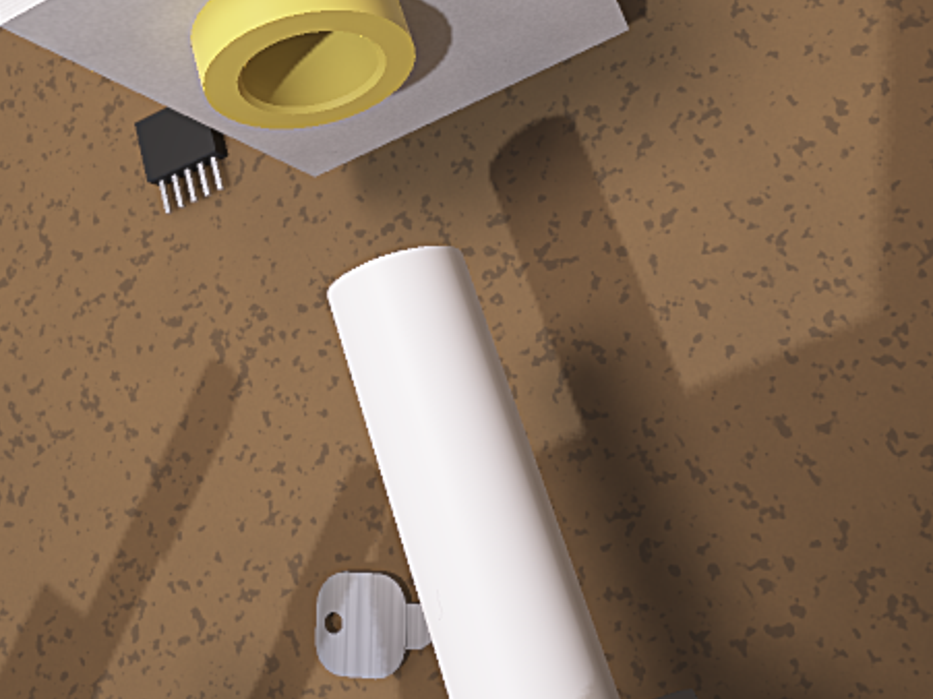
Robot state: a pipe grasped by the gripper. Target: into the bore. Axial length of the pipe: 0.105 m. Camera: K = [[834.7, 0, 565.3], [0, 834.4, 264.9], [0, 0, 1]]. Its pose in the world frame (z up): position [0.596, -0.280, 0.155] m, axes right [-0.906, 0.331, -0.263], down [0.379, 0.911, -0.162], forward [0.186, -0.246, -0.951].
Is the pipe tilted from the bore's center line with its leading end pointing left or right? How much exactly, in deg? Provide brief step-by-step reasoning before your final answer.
Leading end at (396, 276)
50 mm back along its center line: (519, 650)
If it were straight, that would be at (512, 652)
The difference has a component of 7.6 px right
At about 8.43 px/mm, that's 7.6 / 8.43 = 0.9 mm
Its back end leans asin(0.9 / 50) = 1° that way, so its leading end points left
=> Left, 1°
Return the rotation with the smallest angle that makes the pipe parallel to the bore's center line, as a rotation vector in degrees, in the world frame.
[0, 0, -1]
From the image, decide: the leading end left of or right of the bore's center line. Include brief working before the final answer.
Leading end at (396, 276), bore at (314, 75)
Gap along the axis ≈ 31.6 mm
Pushed straight in, it lands at (335, 77)
Its miss has a component of 20.1 px right
Scale that way ≈ 7.11 px/mm
Offset = 20.1 / 7.11 = 2.8 mm
=> Right
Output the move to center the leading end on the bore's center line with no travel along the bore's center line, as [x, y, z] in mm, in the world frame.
[1.8, 0.0, 3.0]
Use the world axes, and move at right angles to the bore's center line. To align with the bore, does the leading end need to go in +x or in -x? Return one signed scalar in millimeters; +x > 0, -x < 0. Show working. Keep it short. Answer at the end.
Move right ≈ -2.8 mm, along [-0.92, 0.00, -0.40]
Move away from the camera ≈ -2.0 mm, along [0.40, 0.00, -0.92]
x: -2.8 × -0.92 + -2.0 × 0.4 = 1.8 mm
=> 1.8
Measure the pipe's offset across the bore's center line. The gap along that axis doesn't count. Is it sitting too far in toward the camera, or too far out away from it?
Too far out away from it
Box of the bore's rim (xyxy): [243, 34, 380, 111]
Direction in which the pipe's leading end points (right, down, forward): [-0.35, -0.90, 0.25]
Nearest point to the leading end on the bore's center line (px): (374, 278)
